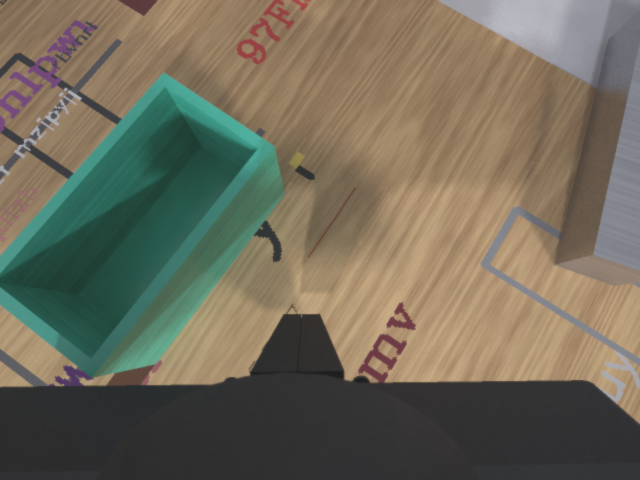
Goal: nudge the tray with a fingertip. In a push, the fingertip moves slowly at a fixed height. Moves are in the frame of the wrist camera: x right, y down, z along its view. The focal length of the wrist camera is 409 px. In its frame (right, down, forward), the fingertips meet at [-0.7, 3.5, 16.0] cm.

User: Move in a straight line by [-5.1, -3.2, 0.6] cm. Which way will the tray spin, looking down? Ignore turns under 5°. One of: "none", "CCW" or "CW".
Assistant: none

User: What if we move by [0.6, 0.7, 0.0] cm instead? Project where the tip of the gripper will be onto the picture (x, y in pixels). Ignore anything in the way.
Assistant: [318, 348]
